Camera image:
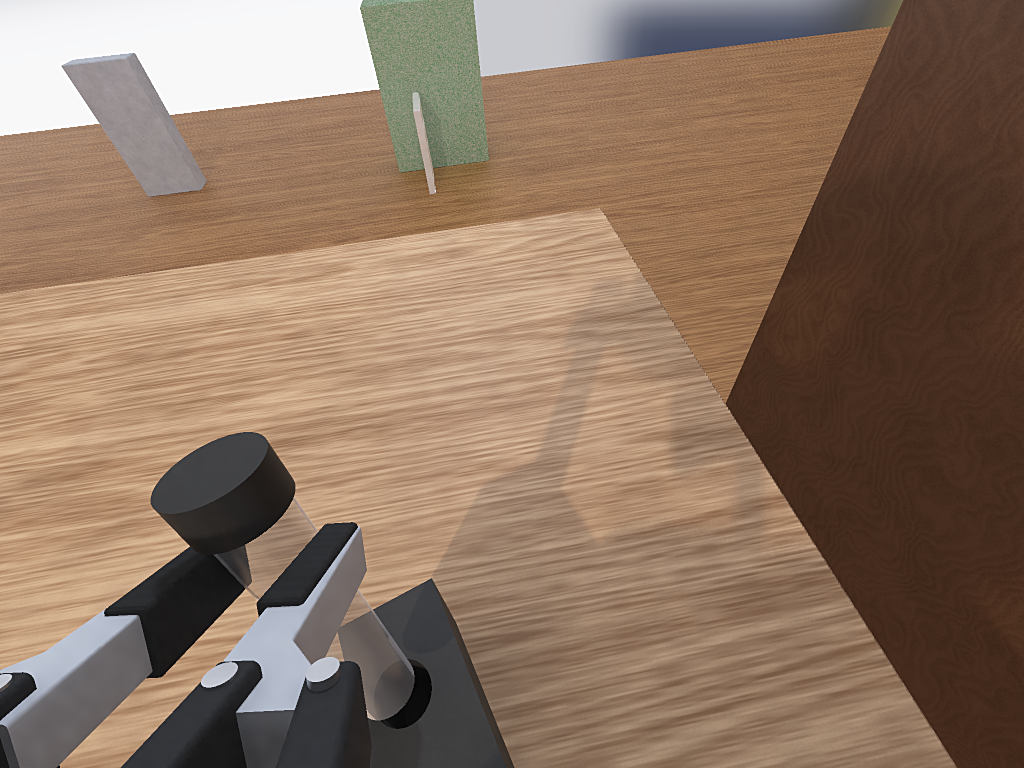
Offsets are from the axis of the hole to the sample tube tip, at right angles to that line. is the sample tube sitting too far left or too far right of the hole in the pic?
too far left
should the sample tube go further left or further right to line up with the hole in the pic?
further right
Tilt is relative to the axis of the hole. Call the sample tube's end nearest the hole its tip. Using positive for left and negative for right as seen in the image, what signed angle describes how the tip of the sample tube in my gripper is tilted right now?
-8°
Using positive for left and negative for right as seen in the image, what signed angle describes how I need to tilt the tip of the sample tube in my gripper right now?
8°
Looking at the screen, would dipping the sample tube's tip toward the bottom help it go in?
No
